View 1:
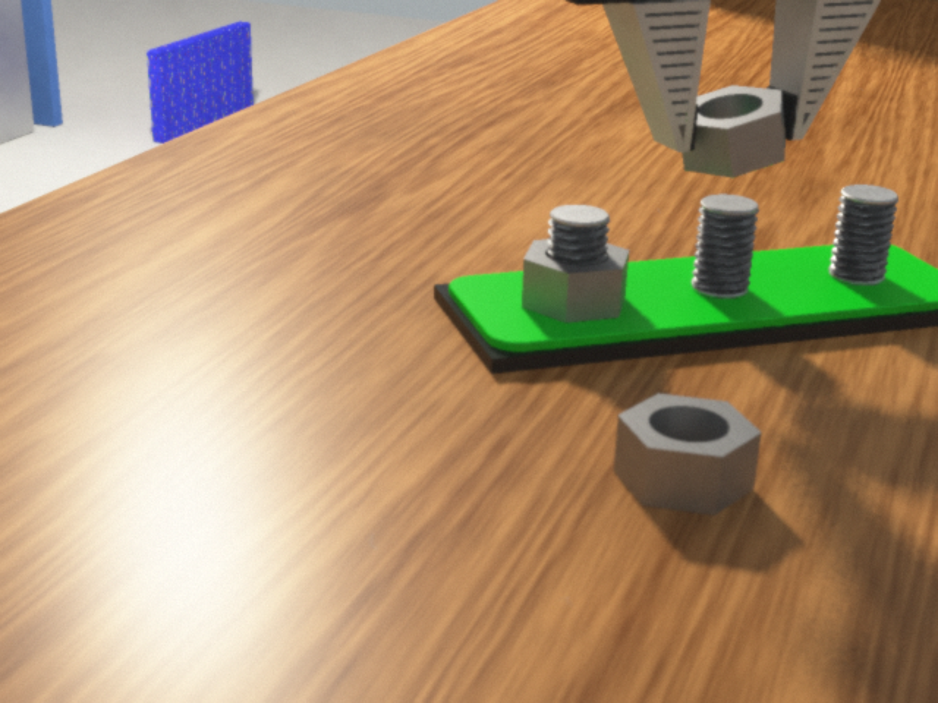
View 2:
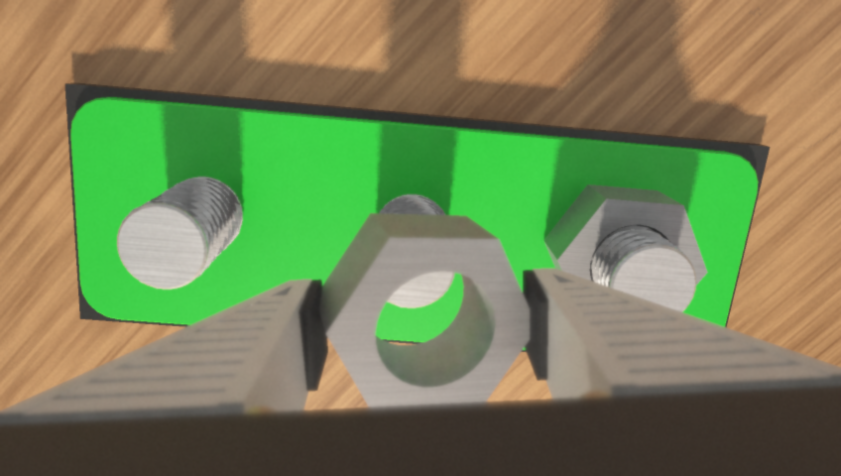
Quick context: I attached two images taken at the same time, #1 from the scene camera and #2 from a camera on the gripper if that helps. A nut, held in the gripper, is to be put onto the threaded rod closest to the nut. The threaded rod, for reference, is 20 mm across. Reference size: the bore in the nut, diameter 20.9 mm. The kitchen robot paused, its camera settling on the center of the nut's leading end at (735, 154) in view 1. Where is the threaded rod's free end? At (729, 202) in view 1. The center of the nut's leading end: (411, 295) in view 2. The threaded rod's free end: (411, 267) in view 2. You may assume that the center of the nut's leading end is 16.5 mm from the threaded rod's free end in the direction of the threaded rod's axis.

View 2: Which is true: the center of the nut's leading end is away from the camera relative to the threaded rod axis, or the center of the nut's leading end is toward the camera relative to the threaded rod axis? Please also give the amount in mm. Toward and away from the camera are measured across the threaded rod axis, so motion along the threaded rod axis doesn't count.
Toward, 0.2 mm
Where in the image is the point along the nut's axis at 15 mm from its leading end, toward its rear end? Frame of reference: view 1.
(730, 112)
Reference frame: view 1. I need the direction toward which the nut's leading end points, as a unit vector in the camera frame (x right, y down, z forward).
[0.20, 0.85, 0.49]
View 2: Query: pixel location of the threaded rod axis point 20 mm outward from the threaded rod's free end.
(411, 303)
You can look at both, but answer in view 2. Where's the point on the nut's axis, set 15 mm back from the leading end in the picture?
(433, 325)
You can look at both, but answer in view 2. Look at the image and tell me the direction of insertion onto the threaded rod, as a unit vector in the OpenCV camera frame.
[-0.02, -0.28, 0.96]
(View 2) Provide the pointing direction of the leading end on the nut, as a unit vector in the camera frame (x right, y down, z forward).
[-0.26, -0.26, 0.93]
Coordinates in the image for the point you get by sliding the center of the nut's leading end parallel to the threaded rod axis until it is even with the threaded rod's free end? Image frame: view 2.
(411, 267)
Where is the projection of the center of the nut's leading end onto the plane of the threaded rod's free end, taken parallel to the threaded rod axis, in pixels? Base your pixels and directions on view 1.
(729, 202)
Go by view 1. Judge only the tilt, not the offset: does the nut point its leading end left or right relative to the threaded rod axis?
Right
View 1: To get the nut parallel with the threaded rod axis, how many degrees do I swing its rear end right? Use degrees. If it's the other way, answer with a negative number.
+11
